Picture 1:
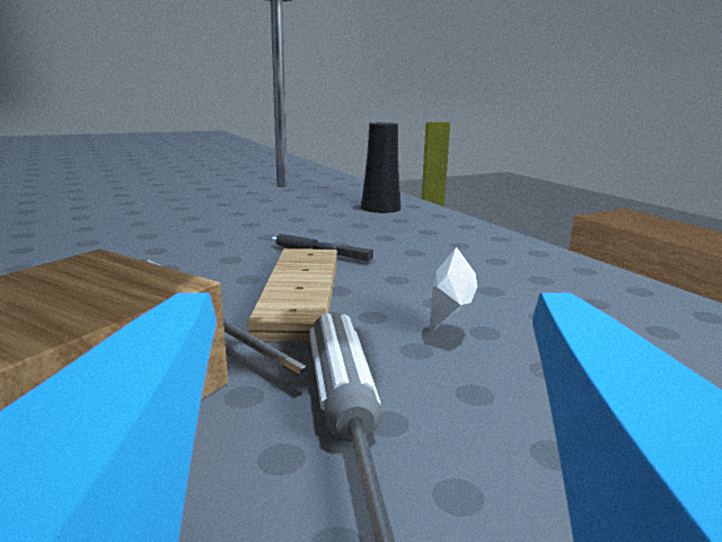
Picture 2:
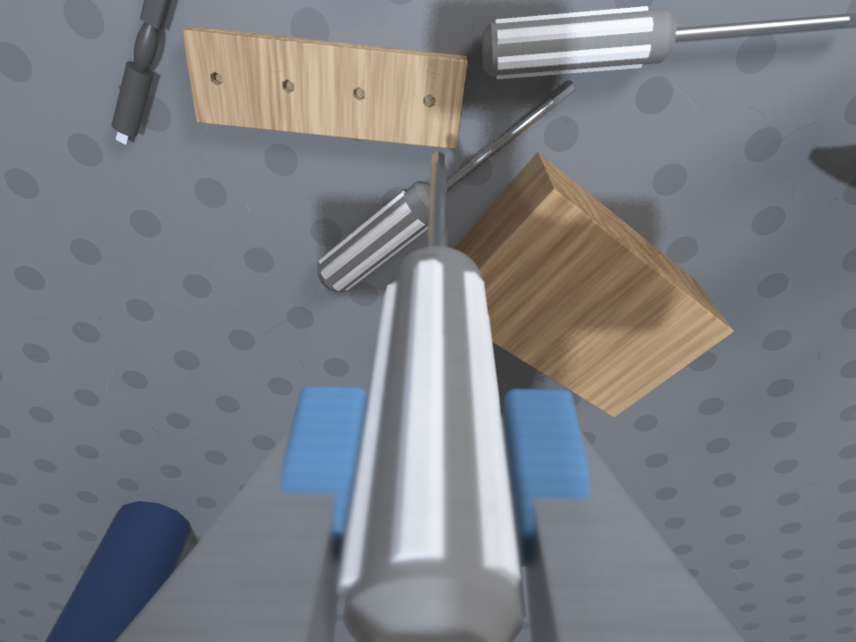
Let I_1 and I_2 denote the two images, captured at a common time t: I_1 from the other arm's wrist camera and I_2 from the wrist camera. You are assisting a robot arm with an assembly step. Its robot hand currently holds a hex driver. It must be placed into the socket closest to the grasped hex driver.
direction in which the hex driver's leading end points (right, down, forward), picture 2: [0.02, -0.59, 0.80]
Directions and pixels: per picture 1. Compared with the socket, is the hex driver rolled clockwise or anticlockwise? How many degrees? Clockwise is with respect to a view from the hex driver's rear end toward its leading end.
anticlockwise, 9 degrees
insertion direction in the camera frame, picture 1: [-0.02, 0.94, 0.34]
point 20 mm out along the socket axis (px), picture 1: (290, 271)
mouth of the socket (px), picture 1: (291, 310)
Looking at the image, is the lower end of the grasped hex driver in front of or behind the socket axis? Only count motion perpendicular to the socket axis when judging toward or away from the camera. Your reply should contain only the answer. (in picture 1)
in front
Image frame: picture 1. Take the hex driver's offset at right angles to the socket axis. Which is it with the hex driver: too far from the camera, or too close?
Too close to the camera, 4.1 mm.
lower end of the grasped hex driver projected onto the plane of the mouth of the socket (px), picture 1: (286, 313)
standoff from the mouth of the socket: 61.3 mm
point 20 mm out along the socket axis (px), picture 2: (428, 115)
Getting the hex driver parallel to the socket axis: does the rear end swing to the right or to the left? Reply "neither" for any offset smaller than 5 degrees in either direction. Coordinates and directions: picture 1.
neither
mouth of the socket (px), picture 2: (429, 101)
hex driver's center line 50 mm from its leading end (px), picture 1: (278, 65)
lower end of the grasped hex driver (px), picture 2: (438, 157)
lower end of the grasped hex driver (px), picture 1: (282, 187)
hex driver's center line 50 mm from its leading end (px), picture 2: (437, 227)
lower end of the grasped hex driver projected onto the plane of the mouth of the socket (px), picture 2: (439, 107)
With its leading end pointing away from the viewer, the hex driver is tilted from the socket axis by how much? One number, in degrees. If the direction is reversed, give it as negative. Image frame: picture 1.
0
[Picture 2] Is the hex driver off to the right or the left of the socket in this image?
The right
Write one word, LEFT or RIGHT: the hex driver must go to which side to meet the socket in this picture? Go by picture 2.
LEFT
